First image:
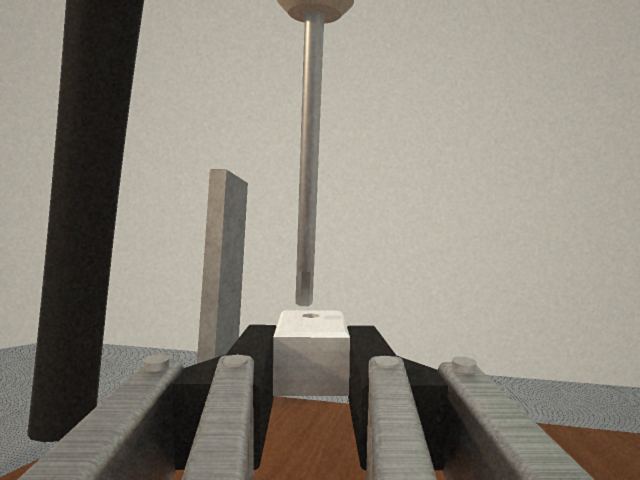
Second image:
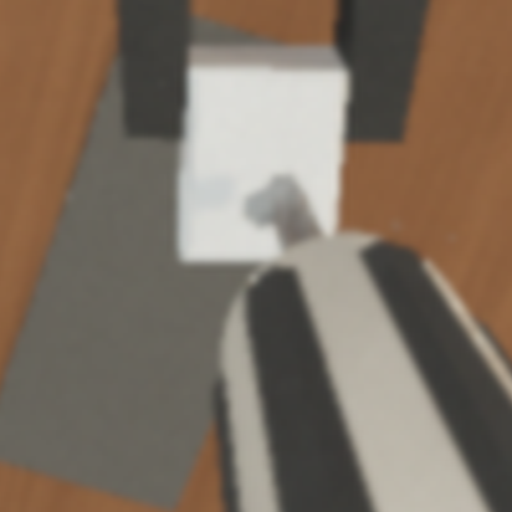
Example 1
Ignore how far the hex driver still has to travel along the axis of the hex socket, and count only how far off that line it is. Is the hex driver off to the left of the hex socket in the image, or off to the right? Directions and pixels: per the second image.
It's off to the right.
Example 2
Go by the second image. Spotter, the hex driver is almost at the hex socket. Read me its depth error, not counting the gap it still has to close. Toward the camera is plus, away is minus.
+2.7 mm
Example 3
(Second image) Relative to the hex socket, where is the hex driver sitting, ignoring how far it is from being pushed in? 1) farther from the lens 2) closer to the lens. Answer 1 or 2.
2
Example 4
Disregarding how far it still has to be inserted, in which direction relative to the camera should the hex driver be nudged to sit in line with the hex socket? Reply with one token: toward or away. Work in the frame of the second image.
away
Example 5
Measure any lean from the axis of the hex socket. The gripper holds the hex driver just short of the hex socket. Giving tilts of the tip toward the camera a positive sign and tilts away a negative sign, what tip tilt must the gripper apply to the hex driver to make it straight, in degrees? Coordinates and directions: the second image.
+6.3°
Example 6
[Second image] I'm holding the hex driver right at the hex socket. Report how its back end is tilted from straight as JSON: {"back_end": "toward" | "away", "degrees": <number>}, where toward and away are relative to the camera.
{"back_end": "toward", "degrees": 6.3}
